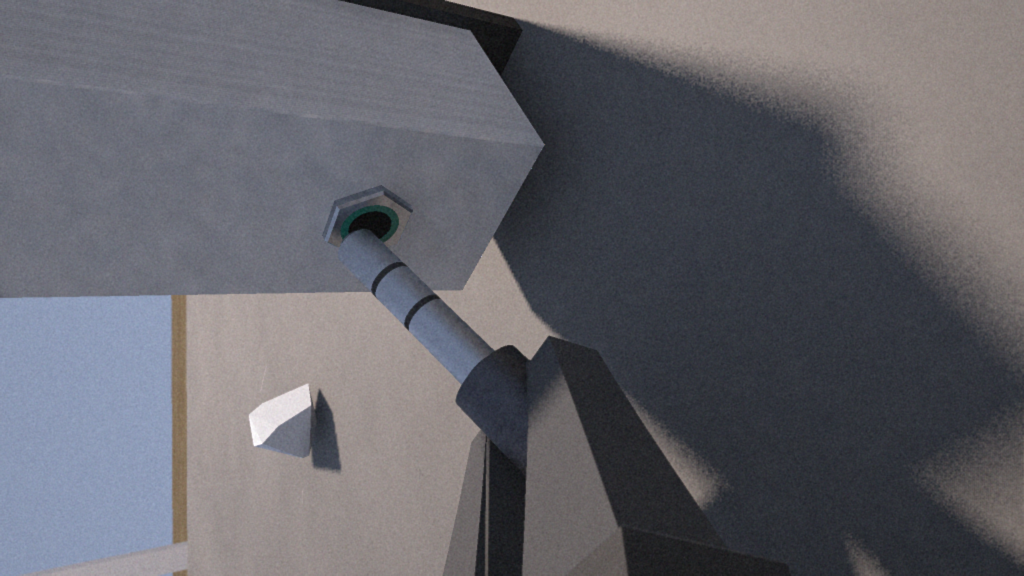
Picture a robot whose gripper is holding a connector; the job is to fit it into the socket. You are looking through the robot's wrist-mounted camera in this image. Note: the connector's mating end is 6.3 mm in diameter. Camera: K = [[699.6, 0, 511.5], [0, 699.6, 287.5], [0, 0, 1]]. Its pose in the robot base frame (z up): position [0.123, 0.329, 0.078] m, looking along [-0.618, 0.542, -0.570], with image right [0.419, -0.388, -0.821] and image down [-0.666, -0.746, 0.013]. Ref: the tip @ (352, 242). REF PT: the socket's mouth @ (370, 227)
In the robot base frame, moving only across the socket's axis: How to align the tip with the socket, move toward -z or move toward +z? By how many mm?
2.7 mm -z
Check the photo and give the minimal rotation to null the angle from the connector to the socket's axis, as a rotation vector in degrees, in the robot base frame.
[-20, 0, -7]
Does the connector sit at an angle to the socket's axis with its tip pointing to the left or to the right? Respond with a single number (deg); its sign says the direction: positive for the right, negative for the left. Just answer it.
-20
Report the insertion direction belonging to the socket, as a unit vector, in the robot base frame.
[0.00, 1.00, 0.00]
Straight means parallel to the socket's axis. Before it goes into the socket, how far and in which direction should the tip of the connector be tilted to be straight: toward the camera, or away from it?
5° away from the camera
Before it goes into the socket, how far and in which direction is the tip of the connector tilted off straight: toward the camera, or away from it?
5° toward the camera
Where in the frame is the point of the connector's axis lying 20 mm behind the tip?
(438, 327)
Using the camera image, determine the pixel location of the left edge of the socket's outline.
(348, 234)
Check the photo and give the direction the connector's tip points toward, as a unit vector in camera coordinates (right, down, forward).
[-0.69, -0.62, 0.38]
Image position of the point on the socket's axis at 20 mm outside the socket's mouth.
(411, 330)
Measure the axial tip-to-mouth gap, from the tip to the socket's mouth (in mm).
1.4
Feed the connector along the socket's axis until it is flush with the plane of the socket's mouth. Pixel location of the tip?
(349, 235)
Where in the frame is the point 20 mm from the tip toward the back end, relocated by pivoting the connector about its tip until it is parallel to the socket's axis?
(391, 348)
